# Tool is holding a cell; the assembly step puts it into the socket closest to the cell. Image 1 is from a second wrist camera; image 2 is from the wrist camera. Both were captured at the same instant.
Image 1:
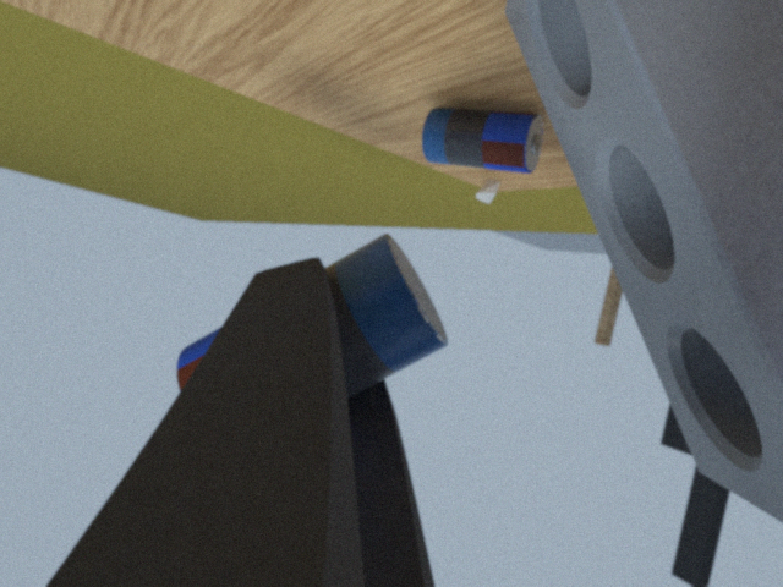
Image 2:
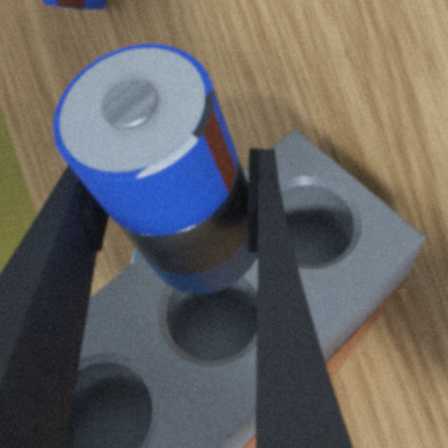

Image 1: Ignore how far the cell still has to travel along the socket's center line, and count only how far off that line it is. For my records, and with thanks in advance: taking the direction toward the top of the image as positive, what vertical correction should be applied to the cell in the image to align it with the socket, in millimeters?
-2 mm
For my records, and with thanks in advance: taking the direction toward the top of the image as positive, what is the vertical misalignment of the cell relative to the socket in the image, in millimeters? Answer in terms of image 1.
+2 mm
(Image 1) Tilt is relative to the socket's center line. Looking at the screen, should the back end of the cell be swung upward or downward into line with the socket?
upward
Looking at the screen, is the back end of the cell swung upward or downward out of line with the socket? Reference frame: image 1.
downward
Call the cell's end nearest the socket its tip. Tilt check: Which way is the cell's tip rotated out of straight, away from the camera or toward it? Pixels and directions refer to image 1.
The tip is rotated 6° toward the camera.
